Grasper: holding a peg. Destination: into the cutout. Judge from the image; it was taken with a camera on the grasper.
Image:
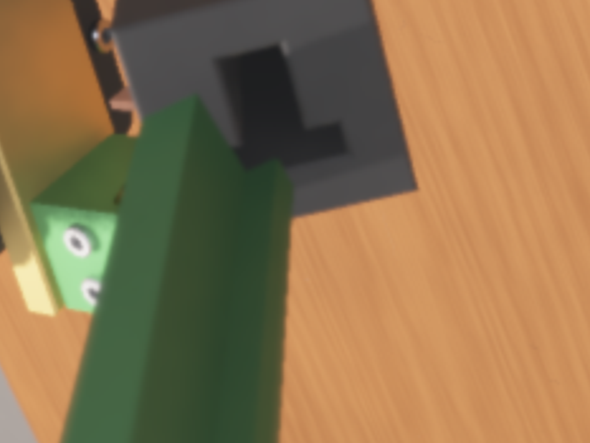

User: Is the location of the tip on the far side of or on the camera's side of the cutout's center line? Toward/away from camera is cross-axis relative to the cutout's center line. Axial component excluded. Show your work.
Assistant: Tip at [202, 159], cutout at [266, 112]
Gap along the axis ≈ 3.0 mm
Pushed straight in, it lands at [202, 145]
Its miss has a component of 31.3 px away from the camera
Scale that way ≈ 9.14 px/mm
Offset = 31.3 / 9.14 = 3.4 mm
Answer: Far side
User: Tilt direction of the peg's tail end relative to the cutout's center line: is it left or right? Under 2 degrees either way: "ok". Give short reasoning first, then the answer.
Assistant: Tip at [202, 159]
30 mm back along its center line: [172, 336]
If it were straight, that would be at [199, 335]
The difference has a component of 27.1 px left
At about 12.56 px/mm, that's 27.1 / 12.56 = 2.2 mm
Its tail end leans asin(2.2 / 30) = 4° that way, so its tip points right
Answer: Left
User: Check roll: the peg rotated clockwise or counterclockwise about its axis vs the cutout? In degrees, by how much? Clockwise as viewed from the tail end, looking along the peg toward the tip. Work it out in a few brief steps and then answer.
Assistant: Across its tip, its midline runs from [145, 185] to [261, 132]
Matched to the cutout, that would run from [138, 172] to [267, 146]
So it's rolled about 14° counterclockwise
Answer: Counterclockwise, 14 degrees
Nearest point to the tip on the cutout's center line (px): [267, 126]
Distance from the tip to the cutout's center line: 7.2 mm
